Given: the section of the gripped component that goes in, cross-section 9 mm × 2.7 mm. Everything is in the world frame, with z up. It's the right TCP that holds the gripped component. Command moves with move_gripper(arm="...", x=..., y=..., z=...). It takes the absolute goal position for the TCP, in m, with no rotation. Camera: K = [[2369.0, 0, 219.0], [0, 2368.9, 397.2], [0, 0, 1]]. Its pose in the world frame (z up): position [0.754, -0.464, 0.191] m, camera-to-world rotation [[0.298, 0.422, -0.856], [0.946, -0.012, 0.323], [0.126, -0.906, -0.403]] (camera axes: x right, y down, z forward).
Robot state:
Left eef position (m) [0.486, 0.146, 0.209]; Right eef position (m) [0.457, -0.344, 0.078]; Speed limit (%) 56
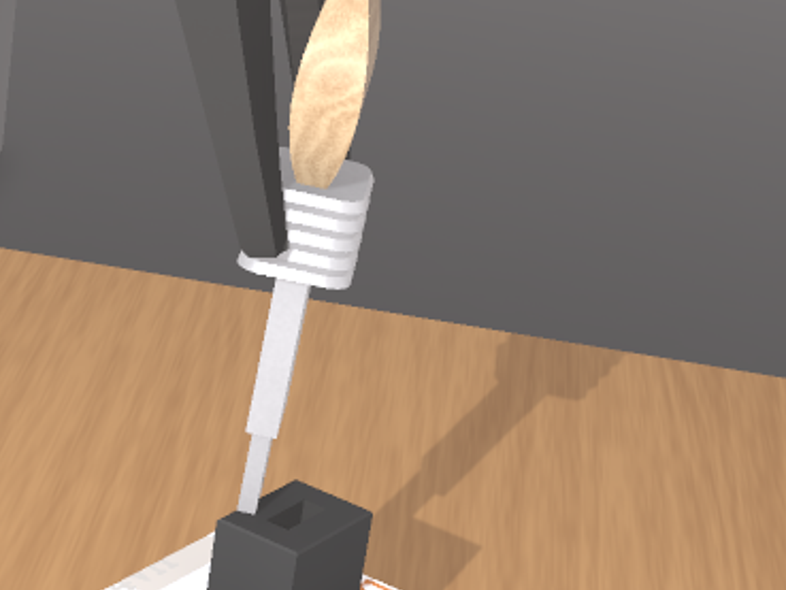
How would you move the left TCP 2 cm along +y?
move_gripper(arm="left", x=0.486, y=0.166, z=0.209)

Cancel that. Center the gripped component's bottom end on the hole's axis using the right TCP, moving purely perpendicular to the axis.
move_gripper(arm="right", x=0.462, y=-0.338, z=0.078)
